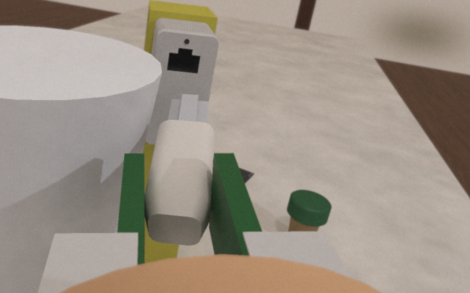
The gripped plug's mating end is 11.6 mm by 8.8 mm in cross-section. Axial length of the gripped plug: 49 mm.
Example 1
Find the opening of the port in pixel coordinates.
(183, 63)
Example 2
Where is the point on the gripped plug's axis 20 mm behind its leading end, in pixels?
(184, 148)
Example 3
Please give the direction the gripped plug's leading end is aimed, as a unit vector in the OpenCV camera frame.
[0.14, -0.58, 0.80]
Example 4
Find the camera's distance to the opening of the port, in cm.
17.3 cm
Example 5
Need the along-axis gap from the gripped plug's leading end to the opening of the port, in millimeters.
33.6
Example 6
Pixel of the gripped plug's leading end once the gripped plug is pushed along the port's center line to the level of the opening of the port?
(181, 77)
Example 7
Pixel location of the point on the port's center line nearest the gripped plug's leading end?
(192, 91)
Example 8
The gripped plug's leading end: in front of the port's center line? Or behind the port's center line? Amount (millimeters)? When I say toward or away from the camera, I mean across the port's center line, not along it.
5.3 mm behind
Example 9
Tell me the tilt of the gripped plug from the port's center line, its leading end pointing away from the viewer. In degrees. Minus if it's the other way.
-12
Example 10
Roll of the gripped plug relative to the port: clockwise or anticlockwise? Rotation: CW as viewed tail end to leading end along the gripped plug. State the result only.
anticlockwise
